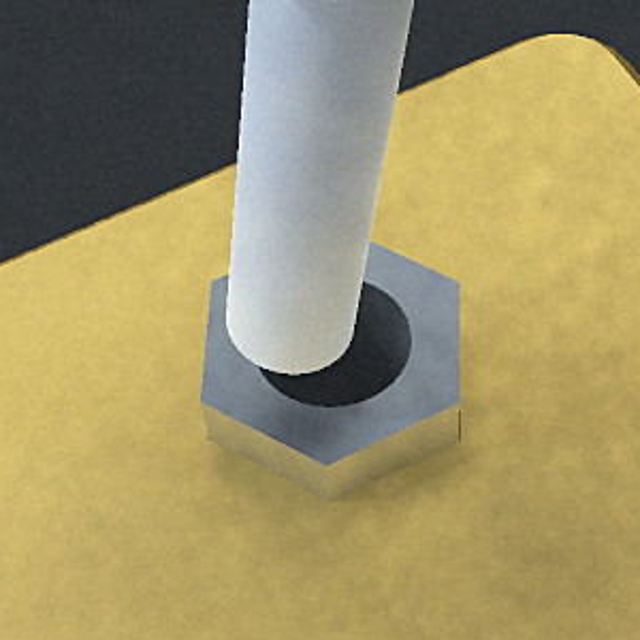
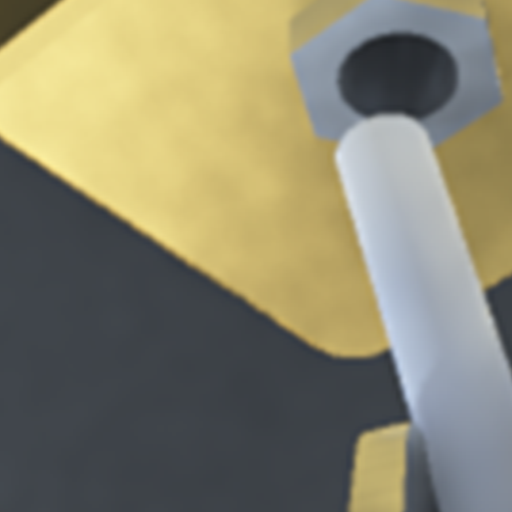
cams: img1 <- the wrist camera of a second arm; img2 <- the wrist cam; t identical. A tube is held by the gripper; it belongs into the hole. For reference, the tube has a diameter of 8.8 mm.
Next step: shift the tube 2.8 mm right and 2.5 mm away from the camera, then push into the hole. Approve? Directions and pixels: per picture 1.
No. Swing the tube's rear end 9 deg left, pivoting on its leading end. Then make that move, and slide it straight in.

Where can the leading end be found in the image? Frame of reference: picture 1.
(290, 321)

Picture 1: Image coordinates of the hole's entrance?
(332, 340)

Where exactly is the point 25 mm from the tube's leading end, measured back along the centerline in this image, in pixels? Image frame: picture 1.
(324, 55)

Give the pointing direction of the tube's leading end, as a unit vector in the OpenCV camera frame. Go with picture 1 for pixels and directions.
[-0.15, 0.49, 0.86]

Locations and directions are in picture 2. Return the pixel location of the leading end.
(382, 151)

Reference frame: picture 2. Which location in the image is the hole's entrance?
(398, 79)

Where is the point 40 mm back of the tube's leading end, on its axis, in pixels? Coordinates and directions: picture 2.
(489, 480)

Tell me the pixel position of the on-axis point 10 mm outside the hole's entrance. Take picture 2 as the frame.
(405, 152)

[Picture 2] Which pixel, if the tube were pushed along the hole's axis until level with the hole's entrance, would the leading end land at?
(379, 105)

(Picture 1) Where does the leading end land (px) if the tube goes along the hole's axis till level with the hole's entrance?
(297, 373)
